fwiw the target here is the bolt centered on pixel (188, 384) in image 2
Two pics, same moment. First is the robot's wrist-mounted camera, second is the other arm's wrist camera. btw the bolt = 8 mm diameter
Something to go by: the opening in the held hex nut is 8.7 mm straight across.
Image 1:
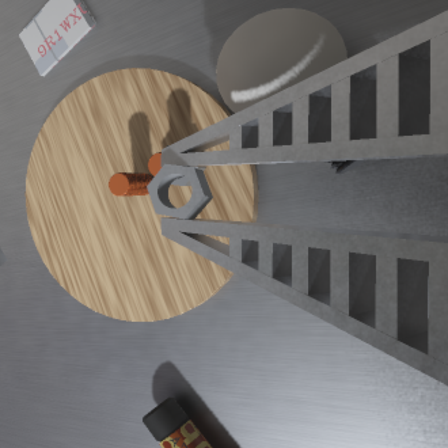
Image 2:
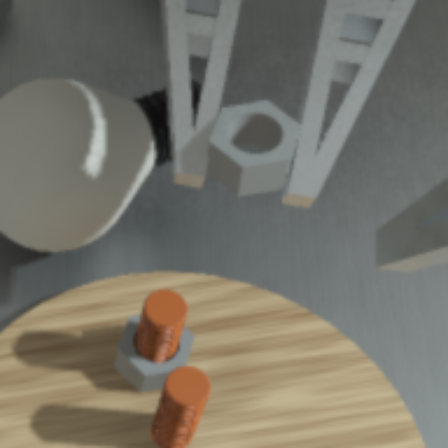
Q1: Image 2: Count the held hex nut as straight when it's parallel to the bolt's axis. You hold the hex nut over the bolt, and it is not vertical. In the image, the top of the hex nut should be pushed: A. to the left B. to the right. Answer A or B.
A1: B
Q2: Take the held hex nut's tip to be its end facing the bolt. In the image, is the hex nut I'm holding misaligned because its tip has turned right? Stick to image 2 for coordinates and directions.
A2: Yes
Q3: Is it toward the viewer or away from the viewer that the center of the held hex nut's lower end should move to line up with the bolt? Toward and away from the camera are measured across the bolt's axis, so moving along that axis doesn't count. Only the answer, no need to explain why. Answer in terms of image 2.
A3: Toward
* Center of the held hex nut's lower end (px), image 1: (184, 193)
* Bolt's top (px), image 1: (118, 184)
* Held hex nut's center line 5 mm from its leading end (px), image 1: (177, 191)
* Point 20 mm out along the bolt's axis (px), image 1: (83, 185)
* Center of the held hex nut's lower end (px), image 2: (249, 164)
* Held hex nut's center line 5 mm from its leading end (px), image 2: (253, 141)
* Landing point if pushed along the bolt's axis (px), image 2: (225, 238)
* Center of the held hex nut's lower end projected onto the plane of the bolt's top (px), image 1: (213, 191)
